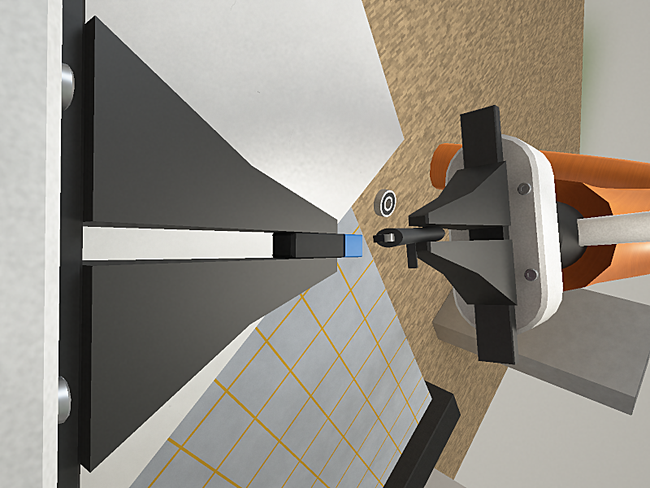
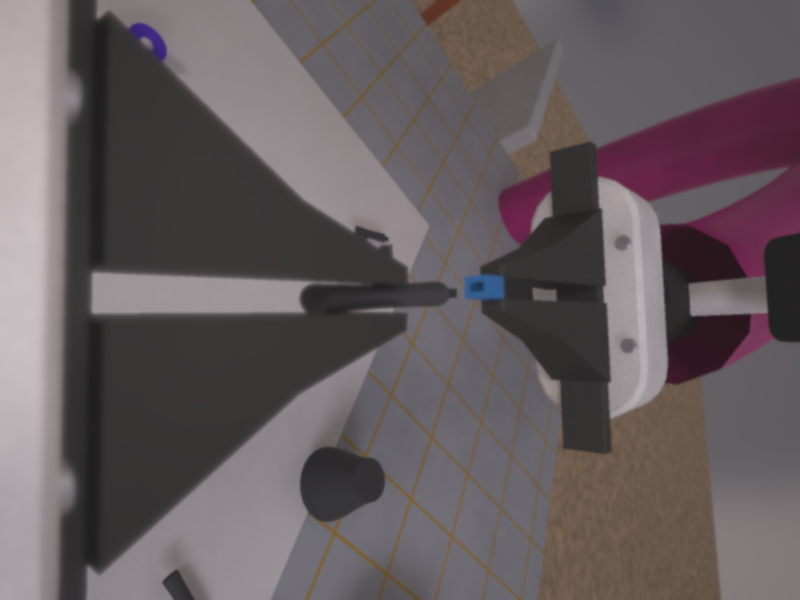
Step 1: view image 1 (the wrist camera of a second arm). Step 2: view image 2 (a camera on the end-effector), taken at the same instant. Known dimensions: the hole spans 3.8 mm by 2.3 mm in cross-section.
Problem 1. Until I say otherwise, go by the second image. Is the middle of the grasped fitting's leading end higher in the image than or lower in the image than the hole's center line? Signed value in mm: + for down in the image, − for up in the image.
1.9

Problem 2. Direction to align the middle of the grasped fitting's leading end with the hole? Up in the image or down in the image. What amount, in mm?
Up, 1.9 mm

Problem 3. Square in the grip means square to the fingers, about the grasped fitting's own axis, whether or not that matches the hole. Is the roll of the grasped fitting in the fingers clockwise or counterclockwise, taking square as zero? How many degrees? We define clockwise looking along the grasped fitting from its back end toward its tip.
Counterclockwise, 1°

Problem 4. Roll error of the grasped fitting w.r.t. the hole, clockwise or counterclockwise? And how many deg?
Clockwise, 4°

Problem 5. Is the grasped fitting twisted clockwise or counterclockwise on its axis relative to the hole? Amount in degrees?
Clockwise, 4°

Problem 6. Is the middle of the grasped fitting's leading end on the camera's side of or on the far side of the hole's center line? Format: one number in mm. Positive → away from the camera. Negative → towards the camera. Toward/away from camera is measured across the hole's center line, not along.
-0.7

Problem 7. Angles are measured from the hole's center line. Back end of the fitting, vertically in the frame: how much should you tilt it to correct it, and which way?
4°, up

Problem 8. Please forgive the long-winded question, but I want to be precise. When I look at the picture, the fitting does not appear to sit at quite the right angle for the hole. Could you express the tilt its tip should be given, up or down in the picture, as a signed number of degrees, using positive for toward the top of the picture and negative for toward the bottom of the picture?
-4°

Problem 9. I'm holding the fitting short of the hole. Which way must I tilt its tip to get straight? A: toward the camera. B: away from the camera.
B

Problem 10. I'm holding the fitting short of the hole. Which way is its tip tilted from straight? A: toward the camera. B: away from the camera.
A
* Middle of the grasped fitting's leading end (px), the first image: (378, 238)
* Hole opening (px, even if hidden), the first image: (351, 245)
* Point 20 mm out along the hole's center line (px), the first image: (393, 246)
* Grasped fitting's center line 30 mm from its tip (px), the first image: (423, 234)
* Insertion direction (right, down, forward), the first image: [-0.66, -0.01, -0.75]
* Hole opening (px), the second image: (476, 286)
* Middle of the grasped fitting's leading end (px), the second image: (451, 293)
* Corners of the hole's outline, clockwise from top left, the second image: (469, 282), (483, 281), (483, 291), (470, 292)
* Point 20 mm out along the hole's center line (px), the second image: (427, 282)
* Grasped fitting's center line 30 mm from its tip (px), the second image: (348, 297)
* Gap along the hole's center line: 11.7 mm
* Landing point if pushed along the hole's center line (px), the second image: (478, 295)
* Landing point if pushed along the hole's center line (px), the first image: (352, 237)

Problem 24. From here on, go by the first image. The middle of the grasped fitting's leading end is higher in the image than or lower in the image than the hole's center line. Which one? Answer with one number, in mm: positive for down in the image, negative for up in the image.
-2.0

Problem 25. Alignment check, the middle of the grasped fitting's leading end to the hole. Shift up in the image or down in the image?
Down
